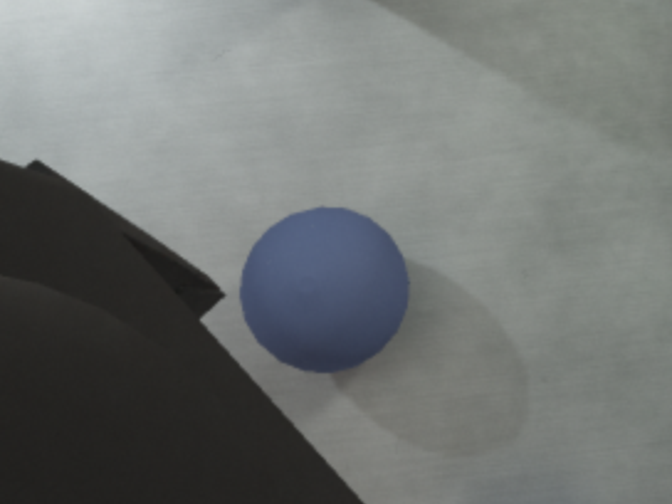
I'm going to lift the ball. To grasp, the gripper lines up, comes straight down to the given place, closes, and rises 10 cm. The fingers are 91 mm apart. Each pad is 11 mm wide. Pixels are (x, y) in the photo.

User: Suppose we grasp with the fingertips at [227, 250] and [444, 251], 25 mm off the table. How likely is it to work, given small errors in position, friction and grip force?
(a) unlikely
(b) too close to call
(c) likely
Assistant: c
